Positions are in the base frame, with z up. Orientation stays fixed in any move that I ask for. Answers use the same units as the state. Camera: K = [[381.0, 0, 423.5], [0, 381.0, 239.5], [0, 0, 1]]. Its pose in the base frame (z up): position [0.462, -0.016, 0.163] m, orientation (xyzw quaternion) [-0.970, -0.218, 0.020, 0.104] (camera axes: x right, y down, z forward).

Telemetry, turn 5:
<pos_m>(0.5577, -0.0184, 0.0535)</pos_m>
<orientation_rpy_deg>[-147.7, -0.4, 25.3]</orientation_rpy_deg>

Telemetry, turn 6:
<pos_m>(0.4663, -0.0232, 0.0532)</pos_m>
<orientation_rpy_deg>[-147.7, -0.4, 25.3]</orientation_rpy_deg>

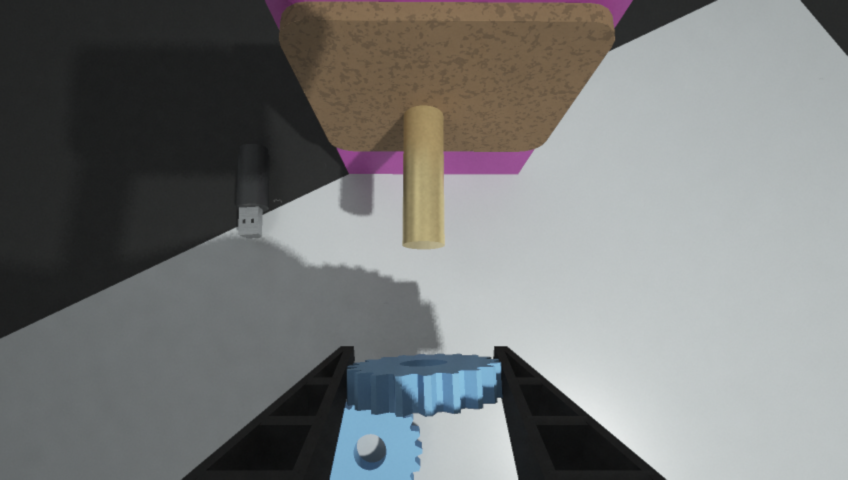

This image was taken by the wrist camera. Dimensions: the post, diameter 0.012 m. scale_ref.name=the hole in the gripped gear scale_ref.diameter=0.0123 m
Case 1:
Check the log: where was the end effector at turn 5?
(0.5577, -0.0184, 0.0535)
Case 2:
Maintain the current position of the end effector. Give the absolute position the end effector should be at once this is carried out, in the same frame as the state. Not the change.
(0.4663, -0.0232, 0.0532)
